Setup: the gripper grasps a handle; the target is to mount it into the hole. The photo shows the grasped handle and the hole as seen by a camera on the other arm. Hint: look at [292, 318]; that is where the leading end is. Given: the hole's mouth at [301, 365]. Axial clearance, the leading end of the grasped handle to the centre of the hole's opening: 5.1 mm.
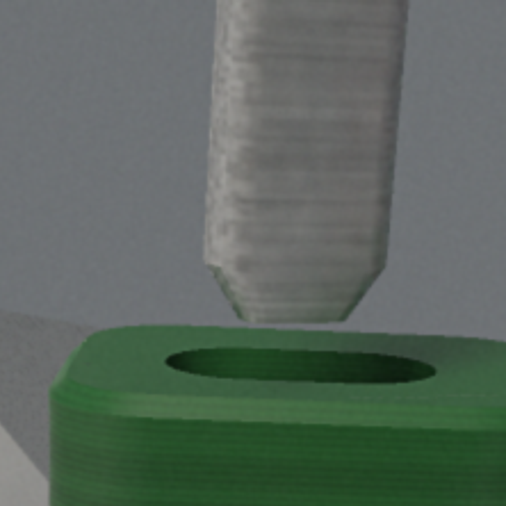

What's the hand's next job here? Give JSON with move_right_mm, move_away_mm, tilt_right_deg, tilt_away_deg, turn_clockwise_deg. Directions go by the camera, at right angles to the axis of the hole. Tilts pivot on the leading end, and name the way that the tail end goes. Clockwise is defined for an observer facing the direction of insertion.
{"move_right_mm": 0.8, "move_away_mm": 8.8, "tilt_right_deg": -2, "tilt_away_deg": 3, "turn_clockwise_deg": 24}
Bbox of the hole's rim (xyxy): [165, 347, 436, 384]
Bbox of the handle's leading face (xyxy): [237, 312, 346, 323]
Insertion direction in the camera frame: [-0.05, 0.94, 0.33]
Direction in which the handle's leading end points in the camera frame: [-0.09, 0.92, 0.37]
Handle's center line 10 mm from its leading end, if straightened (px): [296, 173]
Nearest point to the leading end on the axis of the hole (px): [303, 298]
